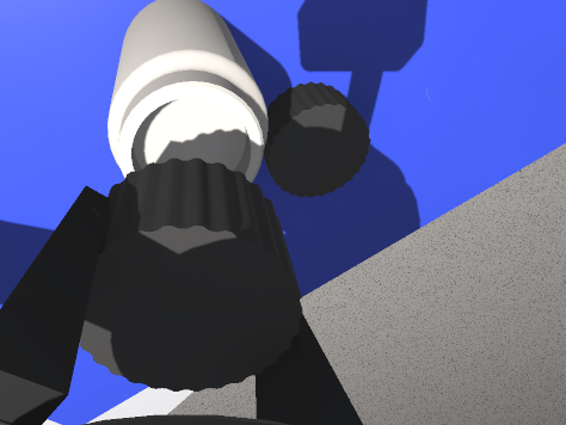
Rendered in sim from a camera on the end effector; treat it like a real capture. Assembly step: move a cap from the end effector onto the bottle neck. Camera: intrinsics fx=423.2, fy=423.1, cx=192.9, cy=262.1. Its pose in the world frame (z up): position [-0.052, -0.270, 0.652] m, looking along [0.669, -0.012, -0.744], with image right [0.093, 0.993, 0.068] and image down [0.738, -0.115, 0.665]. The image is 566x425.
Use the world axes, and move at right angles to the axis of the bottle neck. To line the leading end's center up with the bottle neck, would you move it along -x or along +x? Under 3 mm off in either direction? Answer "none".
-x

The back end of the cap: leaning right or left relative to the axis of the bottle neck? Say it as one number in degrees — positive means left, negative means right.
4

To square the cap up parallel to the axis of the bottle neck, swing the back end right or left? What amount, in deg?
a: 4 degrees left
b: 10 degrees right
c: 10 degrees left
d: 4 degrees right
d

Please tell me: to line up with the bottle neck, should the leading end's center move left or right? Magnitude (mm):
Right, 5 mm

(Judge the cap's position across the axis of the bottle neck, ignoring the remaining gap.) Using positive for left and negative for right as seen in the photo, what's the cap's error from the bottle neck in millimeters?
+5 mm

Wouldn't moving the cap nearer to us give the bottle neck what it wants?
Yes

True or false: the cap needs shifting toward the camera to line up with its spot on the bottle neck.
True

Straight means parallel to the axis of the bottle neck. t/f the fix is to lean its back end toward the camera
false

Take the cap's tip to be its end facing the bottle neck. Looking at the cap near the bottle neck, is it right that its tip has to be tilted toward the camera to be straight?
Yes

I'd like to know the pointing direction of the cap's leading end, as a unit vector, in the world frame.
[0.07, 0.06, -1.00]

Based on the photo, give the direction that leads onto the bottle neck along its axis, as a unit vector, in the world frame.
[0.00, 0.00, -1.00]

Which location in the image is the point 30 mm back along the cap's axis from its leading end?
[185, 318]

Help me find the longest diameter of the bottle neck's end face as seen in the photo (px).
140 px

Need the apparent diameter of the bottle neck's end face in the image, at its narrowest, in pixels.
128 px

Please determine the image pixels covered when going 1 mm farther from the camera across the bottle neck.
2.6

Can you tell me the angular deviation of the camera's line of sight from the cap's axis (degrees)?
36 degrees

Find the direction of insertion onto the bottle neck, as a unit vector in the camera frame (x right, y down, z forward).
[-0.07, -0.67, 0.74]

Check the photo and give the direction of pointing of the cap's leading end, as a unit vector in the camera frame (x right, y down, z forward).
[0.00, -0.62, 0.78]

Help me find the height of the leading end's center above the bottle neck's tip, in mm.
35 mm

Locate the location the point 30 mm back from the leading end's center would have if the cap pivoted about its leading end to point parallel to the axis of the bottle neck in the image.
[193, 322]

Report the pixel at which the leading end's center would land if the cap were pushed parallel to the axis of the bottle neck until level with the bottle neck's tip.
[181, 183]

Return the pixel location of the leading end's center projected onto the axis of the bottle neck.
[199, 216]
